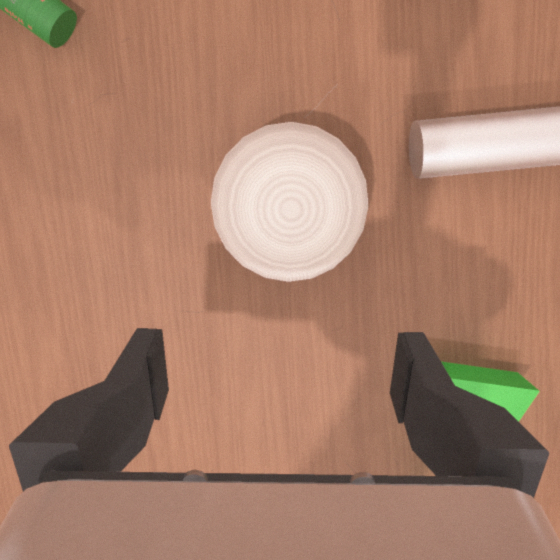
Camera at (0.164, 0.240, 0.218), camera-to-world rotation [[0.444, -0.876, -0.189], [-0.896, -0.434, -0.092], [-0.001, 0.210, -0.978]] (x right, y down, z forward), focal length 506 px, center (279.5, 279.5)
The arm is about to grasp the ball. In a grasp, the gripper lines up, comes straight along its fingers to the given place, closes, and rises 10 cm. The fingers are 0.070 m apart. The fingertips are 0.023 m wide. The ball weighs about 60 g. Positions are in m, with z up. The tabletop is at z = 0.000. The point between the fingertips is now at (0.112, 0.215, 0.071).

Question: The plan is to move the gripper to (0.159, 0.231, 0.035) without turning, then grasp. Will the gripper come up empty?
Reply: No

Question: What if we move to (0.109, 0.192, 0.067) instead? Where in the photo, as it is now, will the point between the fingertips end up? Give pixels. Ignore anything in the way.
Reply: (337, 396)

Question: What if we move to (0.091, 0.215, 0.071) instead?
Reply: (249, 418)
